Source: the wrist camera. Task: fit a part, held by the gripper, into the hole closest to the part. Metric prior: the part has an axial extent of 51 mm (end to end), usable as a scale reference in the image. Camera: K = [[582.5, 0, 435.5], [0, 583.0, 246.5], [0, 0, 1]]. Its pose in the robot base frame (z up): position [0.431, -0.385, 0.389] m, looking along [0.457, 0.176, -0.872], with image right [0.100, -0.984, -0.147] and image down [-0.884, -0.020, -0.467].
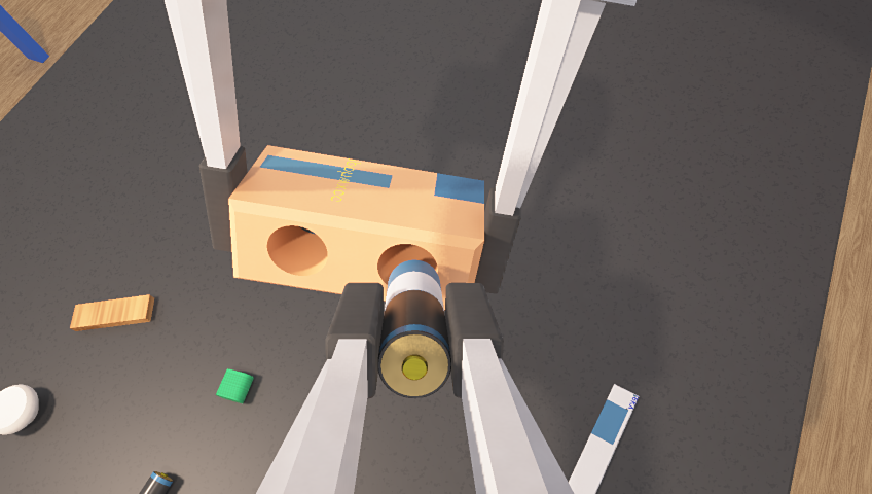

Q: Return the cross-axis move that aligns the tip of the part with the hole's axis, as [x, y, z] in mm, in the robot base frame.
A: [0.8, 2.1, 2.0]
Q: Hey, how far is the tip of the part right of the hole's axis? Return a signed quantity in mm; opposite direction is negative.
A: 3
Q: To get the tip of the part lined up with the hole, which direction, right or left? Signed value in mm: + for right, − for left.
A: -3
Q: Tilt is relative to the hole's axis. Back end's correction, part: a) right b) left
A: b
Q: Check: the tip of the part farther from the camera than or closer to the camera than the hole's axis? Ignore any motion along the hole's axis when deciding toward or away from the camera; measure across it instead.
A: farther
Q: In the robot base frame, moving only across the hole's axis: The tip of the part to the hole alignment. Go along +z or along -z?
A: +z
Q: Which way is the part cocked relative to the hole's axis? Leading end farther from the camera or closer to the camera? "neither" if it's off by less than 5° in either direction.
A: farther
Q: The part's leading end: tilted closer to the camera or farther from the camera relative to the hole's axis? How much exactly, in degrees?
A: farther, 21°
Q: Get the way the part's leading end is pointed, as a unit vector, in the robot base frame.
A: [0.66, 0.21, -0.72]
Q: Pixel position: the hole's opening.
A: [407, 268]
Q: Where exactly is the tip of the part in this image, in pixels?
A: [414, 284]
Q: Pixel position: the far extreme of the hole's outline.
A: [403, 292]
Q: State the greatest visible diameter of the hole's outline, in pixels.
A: 61 px
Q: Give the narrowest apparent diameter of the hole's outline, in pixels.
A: 48 px
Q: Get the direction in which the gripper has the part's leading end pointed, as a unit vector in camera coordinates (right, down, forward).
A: [-0.04, -0.25, 0.97]
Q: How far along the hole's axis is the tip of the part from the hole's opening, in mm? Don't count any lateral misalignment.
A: 4 mm
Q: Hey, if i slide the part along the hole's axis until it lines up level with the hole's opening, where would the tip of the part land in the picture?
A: [415, 275]
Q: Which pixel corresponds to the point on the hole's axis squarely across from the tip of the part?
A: [405, 278]
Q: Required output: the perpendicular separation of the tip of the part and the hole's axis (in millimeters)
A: 3 mm
